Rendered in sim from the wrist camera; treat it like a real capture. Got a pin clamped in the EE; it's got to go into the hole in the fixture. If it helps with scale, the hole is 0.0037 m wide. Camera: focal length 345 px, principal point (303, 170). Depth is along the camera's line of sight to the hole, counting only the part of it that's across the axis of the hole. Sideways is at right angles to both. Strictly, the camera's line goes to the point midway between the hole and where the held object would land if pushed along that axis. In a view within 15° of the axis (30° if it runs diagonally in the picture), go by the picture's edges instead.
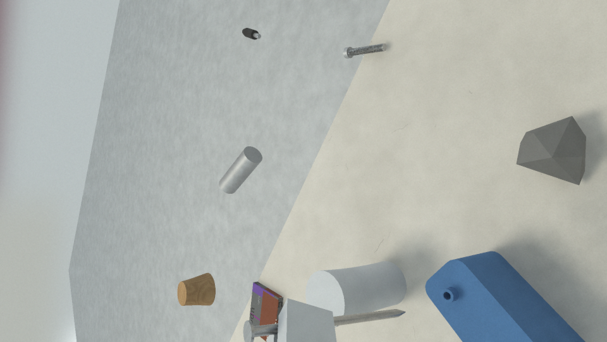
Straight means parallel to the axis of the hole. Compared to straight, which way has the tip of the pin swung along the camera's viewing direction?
Toward the camera
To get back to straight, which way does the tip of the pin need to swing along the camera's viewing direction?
Away from the camera
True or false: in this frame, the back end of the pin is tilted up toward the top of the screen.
True
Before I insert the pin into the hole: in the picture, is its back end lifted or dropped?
Lifted
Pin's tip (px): (405, 312)
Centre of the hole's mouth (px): (446, 295)
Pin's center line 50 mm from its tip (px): (303, 325)
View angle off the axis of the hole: 30 deg
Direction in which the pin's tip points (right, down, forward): [0.86, 0.11, 0.50]
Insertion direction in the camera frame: [0.75, 0.06, 0.66]
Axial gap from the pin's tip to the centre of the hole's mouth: 38 mm
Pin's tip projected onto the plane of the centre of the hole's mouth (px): (447, 296)
